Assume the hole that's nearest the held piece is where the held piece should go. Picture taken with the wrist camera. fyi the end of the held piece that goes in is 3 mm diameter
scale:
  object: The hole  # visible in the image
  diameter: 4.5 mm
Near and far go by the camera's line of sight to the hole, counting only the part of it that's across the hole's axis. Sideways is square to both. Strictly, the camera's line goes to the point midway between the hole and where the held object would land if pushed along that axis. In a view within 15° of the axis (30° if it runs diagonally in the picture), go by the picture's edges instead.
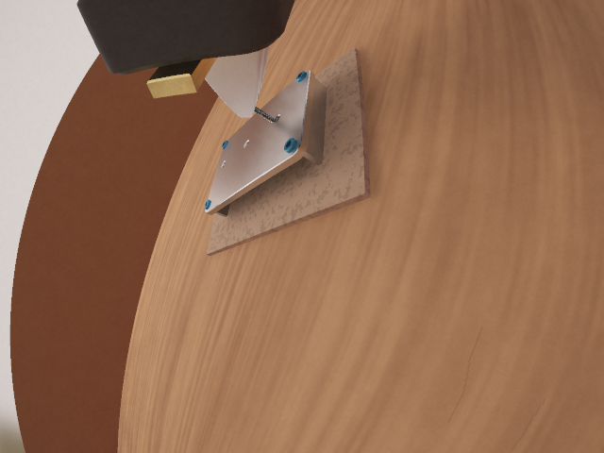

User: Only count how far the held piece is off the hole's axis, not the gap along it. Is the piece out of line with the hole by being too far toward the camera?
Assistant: No
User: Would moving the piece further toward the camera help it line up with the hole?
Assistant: Yes
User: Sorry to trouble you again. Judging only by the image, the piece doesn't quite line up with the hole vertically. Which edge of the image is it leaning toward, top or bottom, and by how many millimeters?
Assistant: Bottom, 2 mm
